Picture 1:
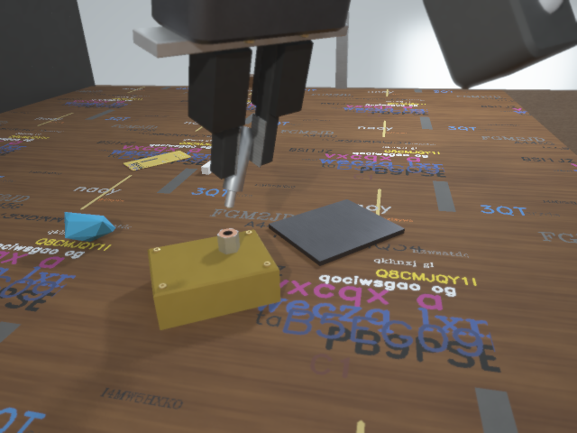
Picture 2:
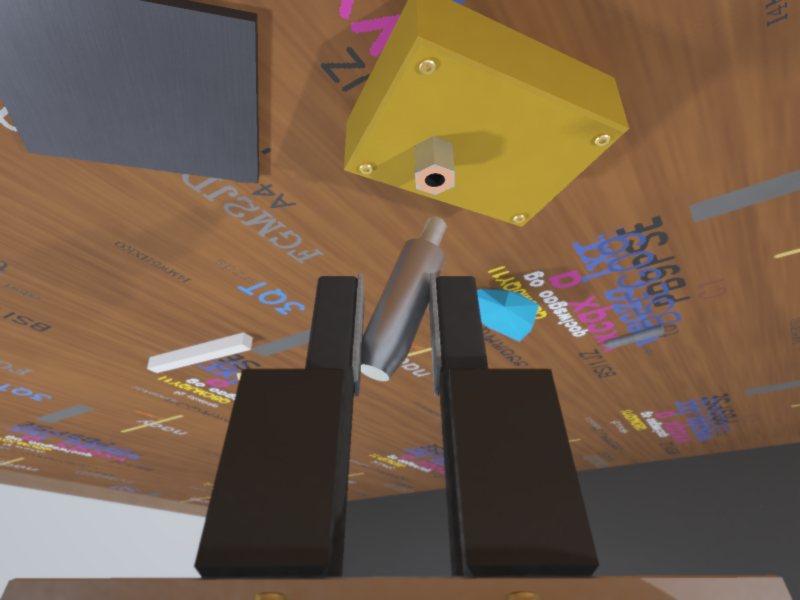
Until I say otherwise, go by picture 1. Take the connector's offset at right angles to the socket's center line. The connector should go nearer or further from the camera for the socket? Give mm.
Further, 2.7 mm.

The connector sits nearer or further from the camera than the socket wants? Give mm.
Nearer, 2.7 mm.

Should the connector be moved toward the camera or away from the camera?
away from the camera

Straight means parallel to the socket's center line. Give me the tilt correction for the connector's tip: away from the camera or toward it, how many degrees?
Away from the camera, 12°

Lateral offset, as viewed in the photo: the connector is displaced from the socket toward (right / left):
Right

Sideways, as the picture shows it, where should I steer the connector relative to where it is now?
Further left

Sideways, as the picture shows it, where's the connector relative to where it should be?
Too far right

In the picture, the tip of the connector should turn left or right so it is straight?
right

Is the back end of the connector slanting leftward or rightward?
It slants rightward.
